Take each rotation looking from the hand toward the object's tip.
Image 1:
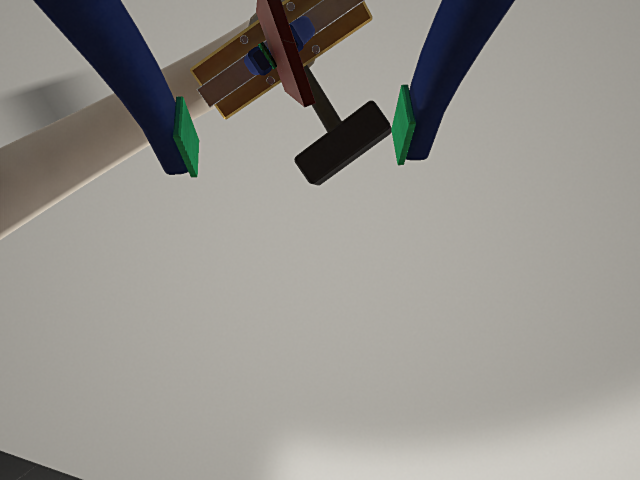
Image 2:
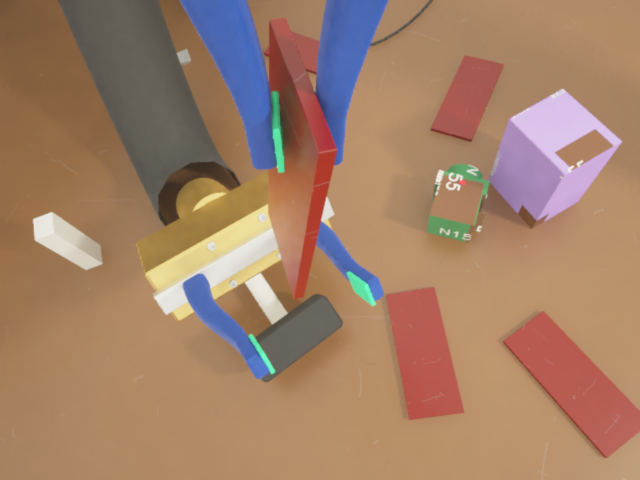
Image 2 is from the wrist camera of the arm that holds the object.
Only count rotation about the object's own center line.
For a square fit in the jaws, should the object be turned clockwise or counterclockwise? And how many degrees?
Clockwise, 13 deg
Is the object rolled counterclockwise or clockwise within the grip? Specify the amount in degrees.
Counterclockwise, 13 deg
